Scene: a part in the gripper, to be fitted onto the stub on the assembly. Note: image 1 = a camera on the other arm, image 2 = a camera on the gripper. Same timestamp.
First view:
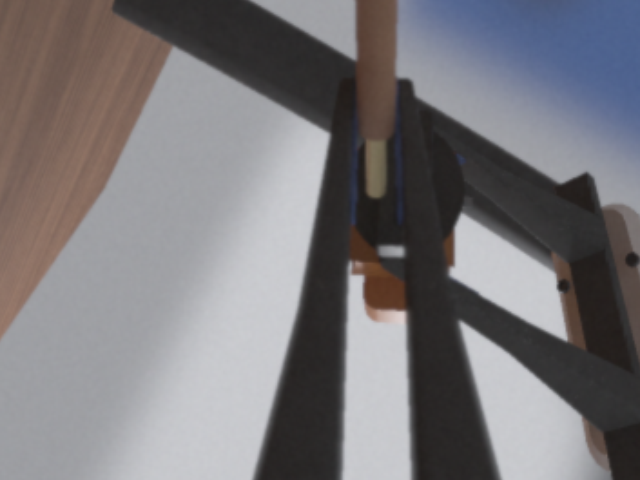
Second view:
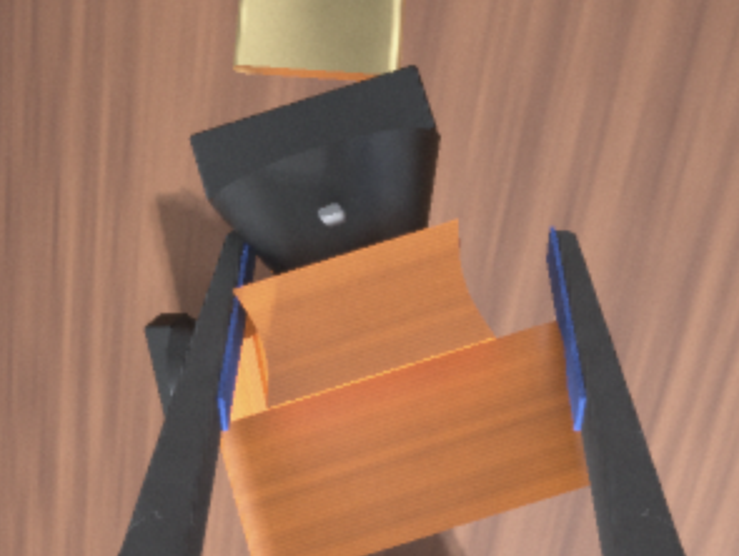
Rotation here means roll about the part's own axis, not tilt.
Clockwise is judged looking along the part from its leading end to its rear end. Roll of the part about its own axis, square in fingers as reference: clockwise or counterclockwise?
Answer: clockwise
